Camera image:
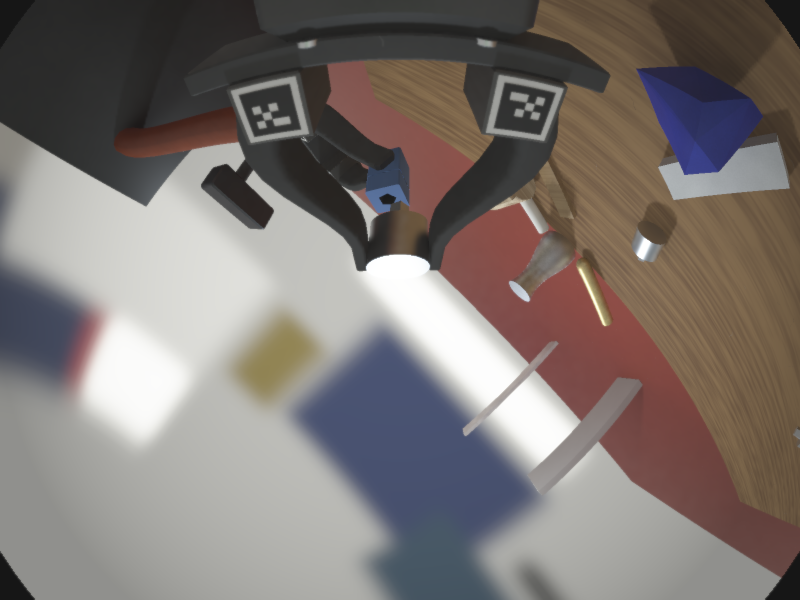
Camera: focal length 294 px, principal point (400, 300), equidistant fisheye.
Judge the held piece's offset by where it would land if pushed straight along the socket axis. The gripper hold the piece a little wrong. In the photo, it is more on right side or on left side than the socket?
Right side
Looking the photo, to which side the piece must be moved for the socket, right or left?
Left
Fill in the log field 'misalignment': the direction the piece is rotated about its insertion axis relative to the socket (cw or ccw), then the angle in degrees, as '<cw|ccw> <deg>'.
cw 9
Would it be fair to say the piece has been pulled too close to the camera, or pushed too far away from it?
pulled
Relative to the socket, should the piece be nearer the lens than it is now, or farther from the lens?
Farther
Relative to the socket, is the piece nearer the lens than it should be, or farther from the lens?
Nearer
